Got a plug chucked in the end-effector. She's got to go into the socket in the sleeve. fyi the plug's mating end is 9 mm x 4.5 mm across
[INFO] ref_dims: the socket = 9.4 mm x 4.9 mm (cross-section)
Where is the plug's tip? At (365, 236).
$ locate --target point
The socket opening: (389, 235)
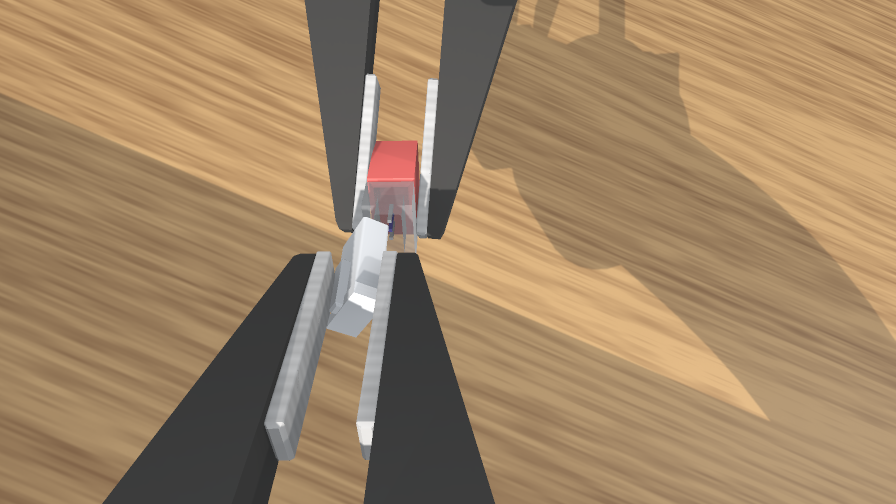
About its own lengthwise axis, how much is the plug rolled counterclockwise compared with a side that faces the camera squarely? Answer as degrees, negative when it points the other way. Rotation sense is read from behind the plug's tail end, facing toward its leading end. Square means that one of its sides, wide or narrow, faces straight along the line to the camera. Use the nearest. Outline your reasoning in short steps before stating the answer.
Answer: Across its leading end, its midline runs from (353, 231) to (377, 240)
Square to the camera, that would run from (351, 234) to (379, 237)
So it's rolled about 19° clockwise
Final answer: -19
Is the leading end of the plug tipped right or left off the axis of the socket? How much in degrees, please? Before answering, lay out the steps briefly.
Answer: Leading end at (365, 236)
10 mm back along its center line: (359, 283)
If it were straight, that would be at (358, 276)
The difference has a component of 2.1 px right
At about 6.56 px/mm, that's 2.1 / 6.56 = 0.3 mm
Its tail end leans asin(0.3 / 10) = 2° that way, so its leading end points left
Final answer: 2 degrees left
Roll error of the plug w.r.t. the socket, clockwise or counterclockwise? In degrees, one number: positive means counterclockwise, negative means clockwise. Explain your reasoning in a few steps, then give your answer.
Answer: Across its leading end, its midline runs from (353, 231) to (377, 240)
Matched to the socket, that would run from (352, 236) to (379, 235)
So it's rolled about 32° clockwise
Final answer: -32
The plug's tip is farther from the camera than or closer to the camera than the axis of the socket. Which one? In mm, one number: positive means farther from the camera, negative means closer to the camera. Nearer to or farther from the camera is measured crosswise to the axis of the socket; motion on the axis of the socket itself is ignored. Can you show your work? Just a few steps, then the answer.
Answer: Leading end at (365, 236), socket at (389, 235)
Gap along the axis ≈ 6.8 mm
Pushed straight in, it lands at (370, 212)
Its miss has a component of 19.9 px closer to the camera
Scale that way ≈ 4.41 px/mm
Offset = 19.9 / 4.41 = 4.5 mm
Final answer: -4.5
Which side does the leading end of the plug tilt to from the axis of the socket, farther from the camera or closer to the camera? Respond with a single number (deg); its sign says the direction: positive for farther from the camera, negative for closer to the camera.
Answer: -8
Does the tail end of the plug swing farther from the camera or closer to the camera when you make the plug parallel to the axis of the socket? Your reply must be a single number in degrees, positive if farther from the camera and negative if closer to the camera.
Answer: -8
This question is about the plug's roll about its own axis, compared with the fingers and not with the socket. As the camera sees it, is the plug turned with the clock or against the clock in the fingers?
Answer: with
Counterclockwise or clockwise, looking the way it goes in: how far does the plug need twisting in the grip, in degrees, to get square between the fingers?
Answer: counterclockwise, 32 degrees
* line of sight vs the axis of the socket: 39 degrees
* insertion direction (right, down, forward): [0.00, -0.65, 0.76]
